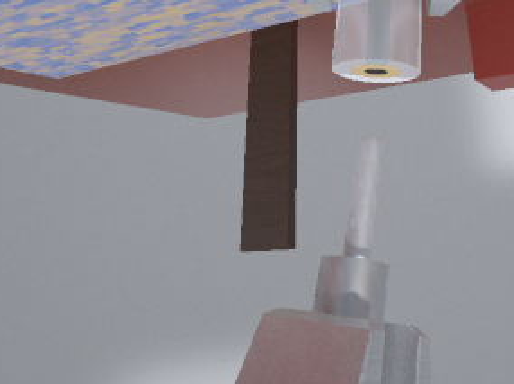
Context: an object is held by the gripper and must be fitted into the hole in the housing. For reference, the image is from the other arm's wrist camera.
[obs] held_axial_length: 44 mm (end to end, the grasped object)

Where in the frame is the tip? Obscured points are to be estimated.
[372, 139]
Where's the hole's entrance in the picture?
[376, 71]
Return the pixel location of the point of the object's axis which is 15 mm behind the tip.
[358, 238]
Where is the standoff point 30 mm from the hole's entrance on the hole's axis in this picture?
[366, 256]
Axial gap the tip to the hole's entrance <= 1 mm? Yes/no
no
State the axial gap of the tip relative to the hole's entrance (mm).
13
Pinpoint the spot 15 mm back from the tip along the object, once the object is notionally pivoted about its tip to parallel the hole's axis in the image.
[366, 240]
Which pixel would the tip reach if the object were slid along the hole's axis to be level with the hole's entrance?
[376, 65]
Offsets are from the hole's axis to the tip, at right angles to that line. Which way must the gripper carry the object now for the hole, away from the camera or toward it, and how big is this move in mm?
Away from the camera, 4 mm.
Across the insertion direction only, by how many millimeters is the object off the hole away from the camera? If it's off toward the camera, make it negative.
-4 mm
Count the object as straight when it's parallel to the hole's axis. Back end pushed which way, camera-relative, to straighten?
Away from the camera.
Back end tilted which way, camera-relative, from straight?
Toward the camera.
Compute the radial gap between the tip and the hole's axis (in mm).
4
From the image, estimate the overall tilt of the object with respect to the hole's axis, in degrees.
10
